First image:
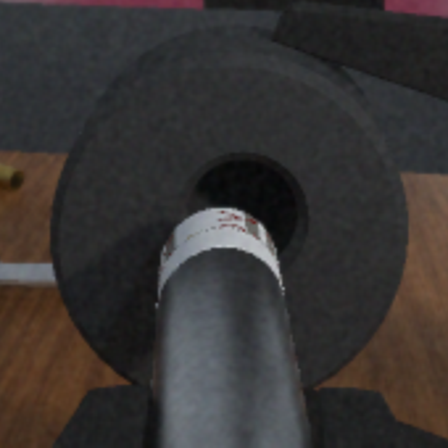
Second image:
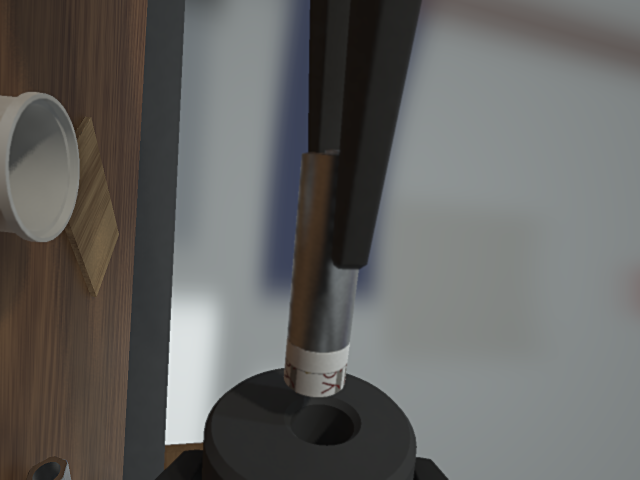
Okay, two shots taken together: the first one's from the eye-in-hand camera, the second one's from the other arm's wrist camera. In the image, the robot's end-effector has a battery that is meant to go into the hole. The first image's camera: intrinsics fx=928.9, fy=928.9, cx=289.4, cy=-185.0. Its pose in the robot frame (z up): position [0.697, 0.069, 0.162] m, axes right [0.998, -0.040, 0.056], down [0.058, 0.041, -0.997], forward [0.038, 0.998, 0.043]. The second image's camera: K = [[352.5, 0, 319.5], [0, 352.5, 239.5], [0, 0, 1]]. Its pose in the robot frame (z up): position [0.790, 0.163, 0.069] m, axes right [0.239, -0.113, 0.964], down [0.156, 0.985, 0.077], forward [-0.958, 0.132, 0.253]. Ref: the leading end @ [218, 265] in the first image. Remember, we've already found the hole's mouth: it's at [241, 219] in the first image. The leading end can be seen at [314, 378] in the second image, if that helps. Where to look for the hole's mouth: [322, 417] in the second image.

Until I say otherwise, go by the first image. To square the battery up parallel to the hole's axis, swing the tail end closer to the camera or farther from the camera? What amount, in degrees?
Closer, 0.1°

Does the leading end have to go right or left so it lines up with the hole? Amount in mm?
Right, 3 mm

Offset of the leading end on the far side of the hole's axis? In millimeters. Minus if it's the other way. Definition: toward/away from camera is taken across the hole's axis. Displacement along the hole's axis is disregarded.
3

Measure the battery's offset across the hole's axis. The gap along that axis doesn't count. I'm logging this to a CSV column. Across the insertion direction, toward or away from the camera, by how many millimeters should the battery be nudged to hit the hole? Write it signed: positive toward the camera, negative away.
3

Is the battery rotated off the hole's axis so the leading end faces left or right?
Left

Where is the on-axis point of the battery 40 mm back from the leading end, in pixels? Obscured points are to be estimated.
[229, 433]

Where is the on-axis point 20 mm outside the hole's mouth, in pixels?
[239, 277]

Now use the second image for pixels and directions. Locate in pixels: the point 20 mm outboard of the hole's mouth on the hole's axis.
[328, 354]

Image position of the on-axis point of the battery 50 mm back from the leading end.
[331, 212]

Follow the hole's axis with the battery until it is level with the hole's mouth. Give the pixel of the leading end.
[311, 411]

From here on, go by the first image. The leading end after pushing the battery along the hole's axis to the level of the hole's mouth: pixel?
[221, 234]

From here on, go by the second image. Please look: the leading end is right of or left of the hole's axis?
Left
